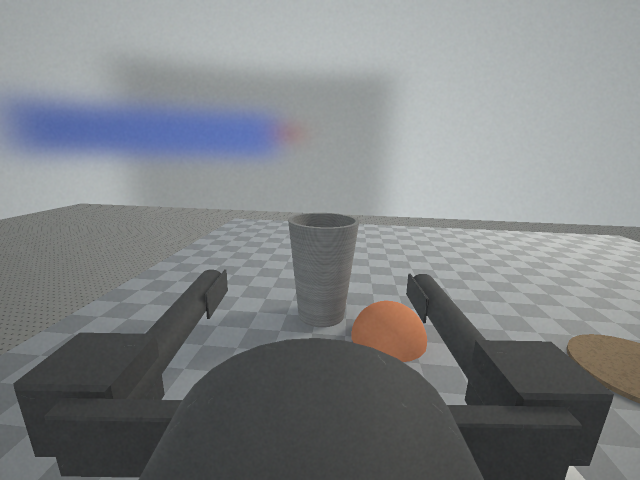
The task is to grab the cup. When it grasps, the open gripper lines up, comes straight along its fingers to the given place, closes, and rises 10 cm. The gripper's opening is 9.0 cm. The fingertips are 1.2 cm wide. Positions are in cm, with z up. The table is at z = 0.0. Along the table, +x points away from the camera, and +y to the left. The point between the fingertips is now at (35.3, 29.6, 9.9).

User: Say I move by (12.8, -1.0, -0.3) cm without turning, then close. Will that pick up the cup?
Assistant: Yes

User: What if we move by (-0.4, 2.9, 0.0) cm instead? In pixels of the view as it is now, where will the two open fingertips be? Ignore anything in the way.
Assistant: (166, 282) and (350, 285)

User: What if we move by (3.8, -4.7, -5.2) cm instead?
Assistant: (318, 329) and (453, 332)
